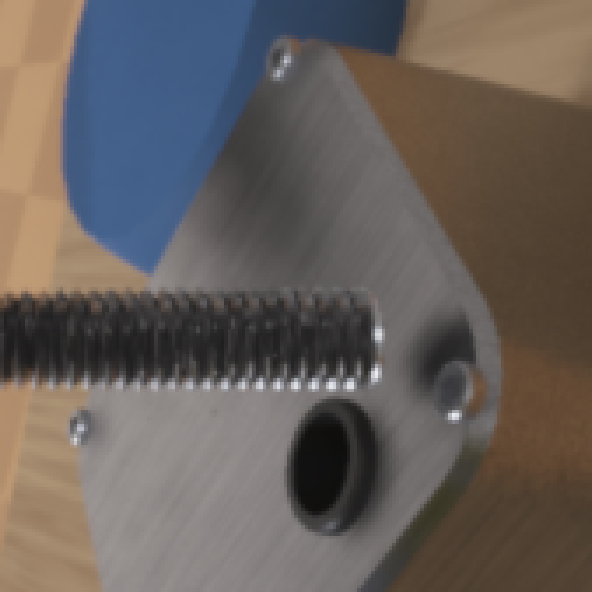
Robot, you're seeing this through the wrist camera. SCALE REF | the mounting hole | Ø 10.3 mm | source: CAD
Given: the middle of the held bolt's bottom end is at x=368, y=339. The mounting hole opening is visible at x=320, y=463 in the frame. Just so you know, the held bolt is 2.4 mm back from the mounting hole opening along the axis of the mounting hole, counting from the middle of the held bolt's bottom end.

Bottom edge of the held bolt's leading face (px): x=371, y=390
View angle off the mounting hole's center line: 60.6 deg
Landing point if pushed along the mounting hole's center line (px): x=392, y=344
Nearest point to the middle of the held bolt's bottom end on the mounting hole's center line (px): x=297, y=458
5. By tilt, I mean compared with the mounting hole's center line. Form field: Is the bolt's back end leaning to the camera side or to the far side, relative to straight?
The back end leans 12.4° to the far side.
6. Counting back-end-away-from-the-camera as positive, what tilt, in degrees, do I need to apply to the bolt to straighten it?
-12.4 degrees
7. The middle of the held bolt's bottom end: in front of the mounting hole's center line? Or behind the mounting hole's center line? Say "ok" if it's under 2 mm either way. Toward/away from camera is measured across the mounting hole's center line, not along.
In front
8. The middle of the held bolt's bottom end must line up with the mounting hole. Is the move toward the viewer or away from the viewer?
Away
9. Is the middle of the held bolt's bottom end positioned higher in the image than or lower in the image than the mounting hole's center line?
Higher
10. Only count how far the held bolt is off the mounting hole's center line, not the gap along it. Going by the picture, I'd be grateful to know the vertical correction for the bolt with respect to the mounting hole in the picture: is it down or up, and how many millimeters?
Down, 12.7 mm
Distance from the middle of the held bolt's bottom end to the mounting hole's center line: 15.2 mm
